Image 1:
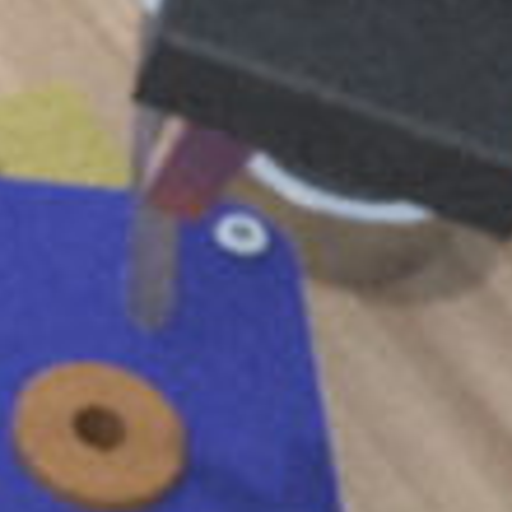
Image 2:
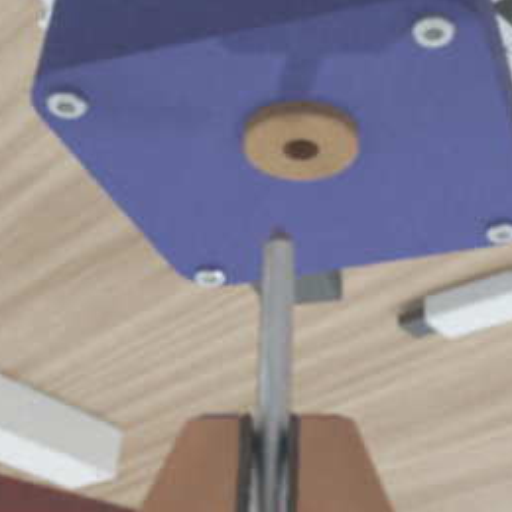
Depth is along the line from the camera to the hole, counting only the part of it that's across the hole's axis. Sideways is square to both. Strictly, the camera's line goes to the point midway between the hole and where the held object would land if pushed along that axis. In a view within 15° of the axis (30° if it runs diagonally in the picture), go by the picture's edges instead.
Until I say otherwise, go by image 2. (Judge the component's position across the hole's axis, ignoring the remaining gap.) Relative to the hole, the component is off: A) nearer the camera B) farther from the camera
A

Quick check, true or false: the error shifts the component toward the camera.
True

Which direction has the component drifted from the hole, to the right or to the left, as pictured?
It has drifted to the left.

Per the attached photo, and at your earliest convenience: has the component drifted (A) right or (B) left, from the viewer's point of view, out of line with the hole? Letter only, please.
B

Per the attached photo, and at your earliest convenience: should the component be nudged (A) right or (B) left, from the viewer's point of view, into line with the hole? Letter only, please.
A

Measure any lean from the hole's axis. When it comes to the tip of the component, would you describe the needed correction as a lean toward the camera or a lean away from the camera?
Away

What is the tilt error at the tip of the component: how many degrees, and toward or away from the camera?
11° toward the camera
